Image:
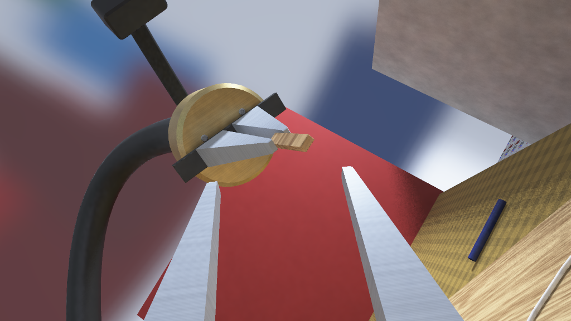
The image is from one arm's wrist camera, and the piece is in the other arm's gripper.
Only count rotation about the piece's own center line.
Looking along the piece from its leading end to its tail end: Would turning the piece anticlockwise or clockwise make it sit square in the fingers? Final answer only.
Clockwise
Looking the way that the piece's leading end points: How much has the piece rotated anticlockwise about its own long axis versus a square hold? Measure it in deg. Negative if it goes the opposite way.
-20
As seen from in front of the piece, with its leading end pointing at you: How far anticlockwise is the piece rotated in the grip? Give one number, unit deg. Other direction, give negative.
20
